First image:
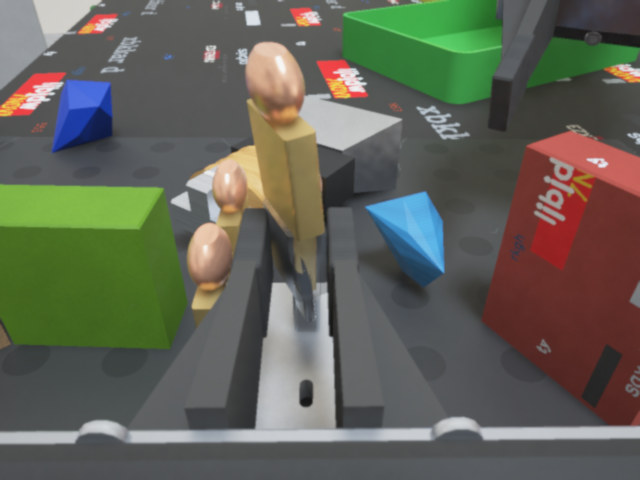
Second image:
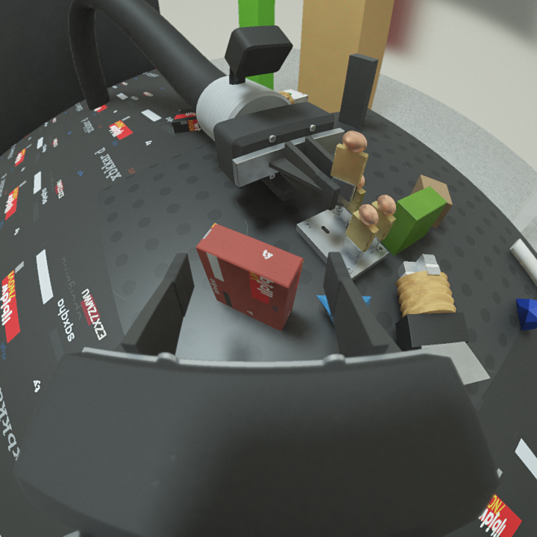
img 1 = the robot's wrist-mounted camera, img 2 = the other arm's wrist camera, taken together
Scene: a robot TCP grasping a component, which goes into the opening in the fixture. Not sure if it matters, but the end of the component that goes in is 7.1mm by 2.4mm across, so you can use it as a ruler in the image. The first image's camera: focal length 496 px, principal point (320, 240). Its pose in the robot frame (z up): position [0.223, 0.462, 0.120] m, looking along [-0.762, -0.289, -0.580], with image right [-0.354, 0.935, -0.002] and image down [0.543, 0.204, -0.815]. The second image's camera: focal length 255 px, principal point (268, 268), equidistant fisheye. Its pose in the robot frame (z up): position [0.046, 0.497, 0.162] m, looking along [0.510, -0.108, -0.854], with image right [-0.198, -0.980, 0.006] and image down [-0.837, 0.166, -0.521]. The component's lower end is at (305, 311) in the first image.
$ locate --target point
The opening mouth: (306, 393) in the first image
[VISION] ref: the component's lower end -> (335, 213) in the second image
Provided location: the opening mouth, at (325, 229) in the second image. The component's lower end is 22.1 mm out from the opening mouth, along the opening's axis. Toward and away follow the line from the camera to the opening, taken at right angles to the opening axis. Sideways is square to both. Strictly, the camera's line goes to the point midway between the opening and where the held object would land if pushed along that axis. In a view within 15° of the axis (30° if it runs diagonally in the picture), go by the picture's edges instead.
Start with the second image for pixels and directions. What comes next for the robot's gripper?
Swing the component's back end 6 deg toward the camera, pivoting on its tip. Twist it 25 deg clockwise, as seen from its back end. Move the component 3.8 mm left and 3.2 mm away from the camera. Then push it straight in.
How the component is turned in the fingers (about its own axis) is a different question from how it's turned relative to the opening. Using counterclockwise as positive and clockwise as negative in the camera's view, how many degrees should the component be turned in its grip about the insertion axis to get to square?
-25°
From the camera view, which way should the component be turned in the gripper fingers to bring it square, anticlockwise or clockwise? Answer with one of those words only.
clockwise
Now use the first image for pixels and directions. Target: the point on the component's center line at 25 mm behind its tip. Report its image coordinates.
(293, 221)
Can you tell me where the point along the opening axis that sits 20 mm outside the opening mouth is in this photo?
(304, 334)
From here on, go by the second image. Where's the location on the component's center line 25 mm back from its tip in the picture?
(344, 182)
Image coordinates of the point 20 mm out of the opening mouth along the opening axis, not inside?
(330, 210)
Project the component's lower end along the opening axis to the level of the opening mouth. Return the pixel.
(329, 234)
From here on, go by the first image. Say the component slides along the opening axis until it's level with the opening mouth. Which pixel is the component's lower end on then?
(307, 376)
